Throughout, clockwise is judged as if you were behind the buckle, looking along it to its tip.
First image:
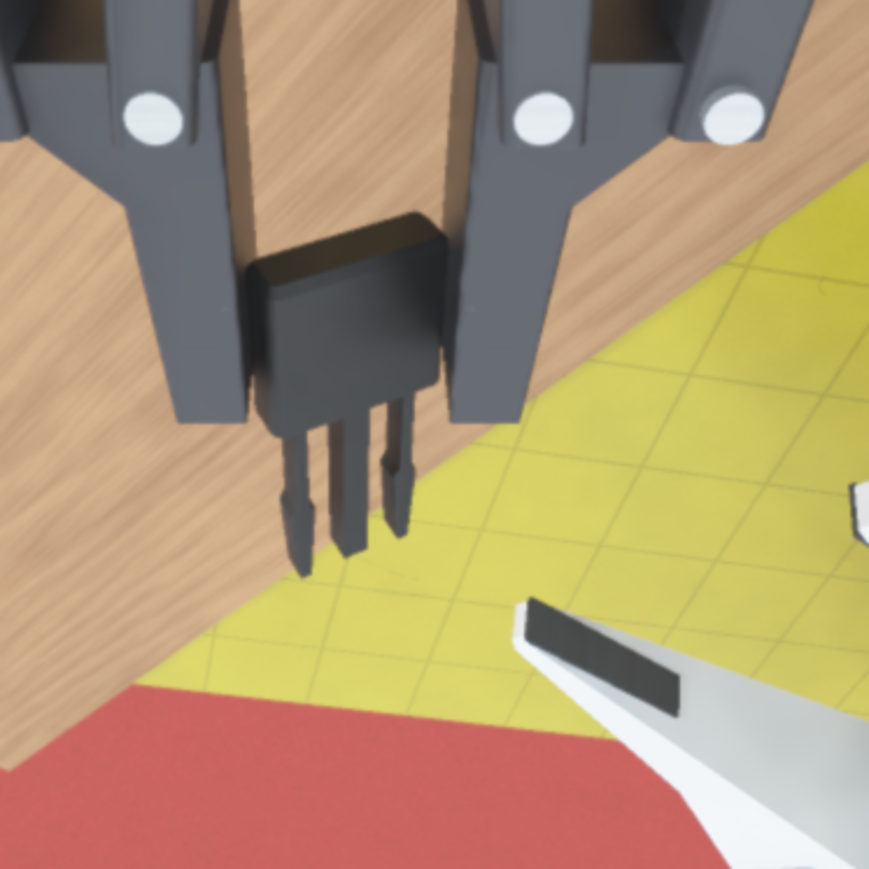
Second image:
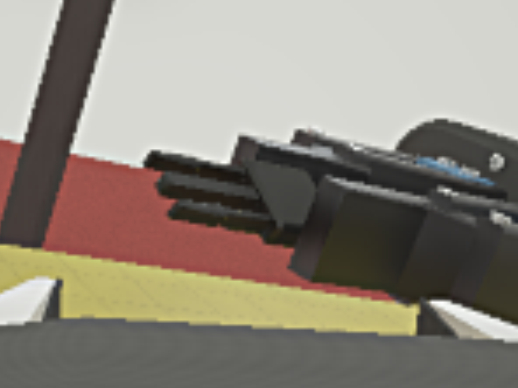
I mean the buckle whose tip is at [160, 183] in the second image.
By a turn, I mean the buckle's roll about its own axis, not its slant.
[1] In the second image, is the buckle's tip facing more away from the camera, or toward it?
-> Toward
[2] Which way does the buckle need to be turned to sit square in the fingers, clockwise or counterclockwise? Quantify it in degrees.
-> 27 degrees clockwise
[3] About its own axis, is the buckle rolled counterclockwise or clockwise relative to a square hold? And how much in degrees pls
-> 27 degrees counterclockwise
